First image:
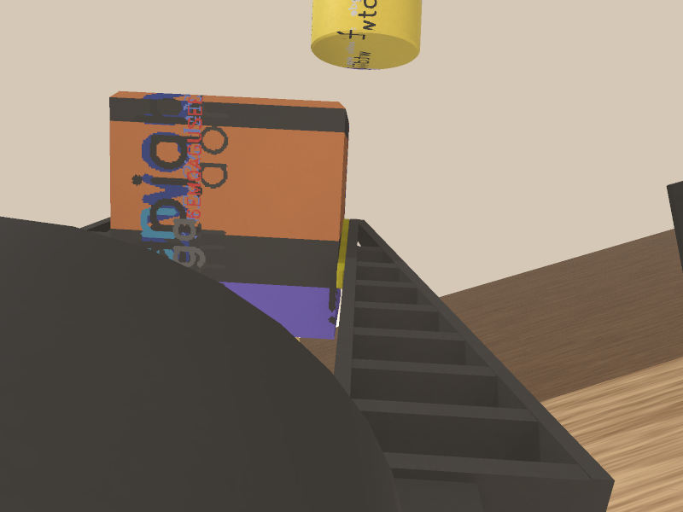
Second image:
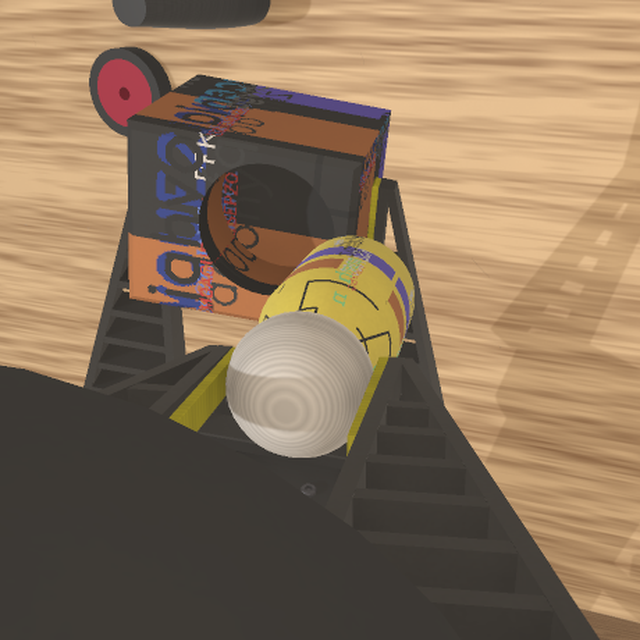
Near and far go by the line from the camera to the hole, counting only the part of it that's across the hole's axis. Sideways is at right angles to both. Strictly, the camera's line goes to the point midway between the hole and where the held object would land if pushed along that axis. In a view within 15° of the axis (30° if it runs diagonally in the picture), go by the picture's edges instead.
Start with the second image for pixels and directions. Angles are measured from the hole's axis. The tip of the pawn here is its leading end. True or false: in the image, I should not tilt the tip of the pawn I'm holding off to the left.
False
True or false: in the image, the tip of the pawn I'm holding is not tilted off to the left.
True
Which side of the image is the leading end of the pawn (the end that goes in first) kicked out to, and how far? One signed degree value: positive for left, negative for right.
-4°
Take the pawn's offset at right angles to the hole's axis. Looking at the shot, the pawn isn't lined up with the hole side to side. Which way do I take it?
Left
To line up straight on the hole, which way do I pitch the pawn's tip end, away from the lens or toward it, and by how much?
Toward the lens, 8°
